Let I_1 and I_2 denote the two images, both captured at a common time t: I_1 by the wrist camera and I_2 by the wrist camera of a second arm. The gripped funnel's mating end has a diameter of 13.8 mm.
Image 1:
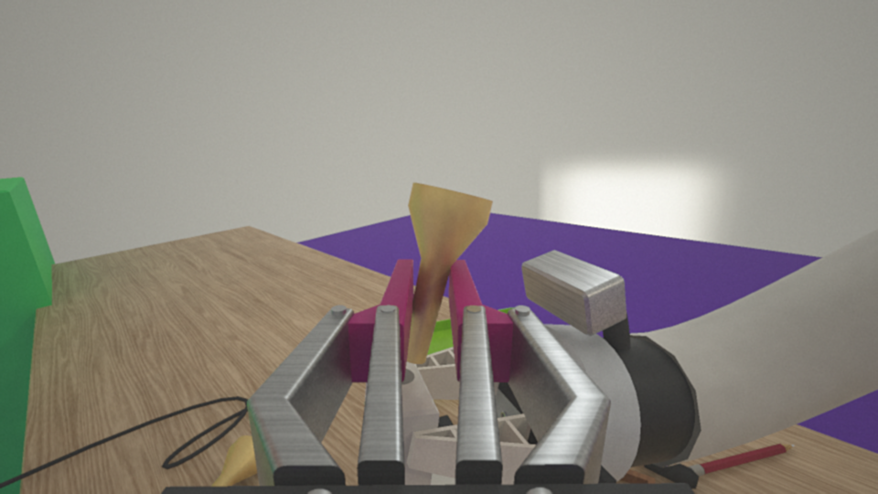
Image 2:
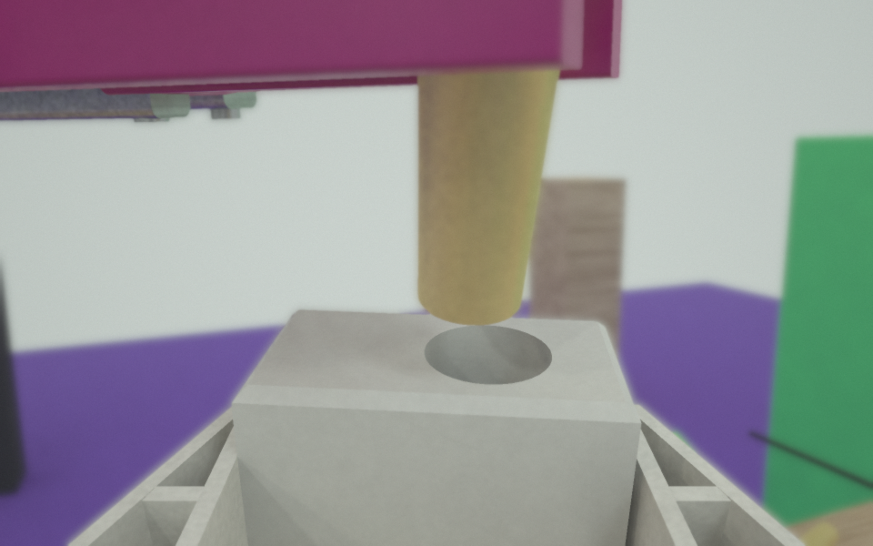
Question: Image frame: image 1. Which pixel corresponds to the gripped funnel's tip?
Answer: (413, 358)

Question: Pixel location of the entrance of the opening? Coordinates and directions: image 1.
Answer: (398, 375)

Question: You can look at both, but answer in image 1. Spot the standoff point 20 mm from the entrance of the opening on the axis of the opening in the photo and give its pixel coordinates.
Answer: (402, 335)

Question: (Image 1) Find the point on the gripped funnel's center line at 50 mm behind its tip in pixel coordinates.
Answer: (438, 251)

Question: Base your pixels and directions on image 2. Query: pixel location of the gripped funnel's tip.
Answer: (469, 296)

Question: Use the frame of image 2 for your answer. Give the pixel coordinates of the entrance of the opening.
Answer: (487, 352)

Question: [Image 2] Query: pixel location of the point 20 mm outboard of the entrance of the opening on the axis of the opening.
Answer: (494, 186)

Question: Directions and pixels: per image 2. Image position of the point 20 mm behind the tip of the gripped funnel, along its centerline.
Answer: (484, 108)

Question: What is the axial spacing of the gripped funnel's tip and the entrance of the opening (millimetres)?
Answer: 9.5 mm

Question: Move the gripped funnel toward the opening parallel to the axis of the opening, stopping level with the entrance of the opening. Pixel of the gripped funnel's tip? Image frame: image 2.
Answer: (467, 375)

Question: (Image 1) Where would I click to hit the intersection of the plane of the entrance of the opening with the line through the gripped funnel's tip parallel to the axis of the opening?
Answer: (411, 377)

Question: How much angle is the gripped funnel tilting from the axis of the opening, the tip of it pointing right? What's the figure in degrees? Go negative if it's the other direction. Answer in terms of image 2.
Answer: -3

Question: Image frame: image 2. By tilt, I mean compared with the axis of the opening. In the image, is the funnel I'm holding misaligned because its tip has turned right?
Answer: No

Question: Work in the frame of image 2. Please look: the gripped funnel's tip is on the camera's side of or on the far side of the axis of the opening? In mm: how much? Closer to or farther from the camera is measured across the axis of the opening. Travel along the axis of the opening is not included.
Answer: Camera's side, 5.8 mm

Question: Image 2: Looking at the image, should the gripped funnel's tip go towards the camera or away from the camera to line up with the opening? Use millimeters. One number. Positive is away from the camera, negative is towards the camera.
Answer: 5.8

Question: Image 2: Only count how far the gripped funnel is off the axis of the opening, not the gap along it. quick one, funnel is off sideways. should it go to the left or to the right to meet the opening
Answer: to the right

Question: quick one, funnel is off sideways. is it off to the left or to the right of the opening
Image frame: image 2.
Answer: to the left

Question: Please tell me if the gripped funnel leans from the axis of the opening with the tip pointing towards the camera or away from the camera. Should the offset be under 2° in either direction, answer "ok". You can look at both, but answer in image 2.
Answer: Away

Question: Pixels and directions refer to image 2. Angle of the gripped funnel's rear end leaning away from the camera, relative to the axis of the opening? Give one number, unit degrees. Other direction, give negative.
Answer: -8

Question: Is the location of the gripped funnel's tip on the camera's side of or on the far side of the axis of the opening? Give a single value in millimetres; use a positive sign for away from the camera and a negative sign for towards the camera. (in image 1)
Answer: -0.6

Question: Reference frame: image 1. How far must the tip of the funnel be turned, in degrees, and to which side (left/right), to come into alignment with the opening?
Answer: 7 degrees, right

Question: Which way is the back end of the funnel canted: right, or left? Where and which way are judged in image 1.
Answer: It's canted right.
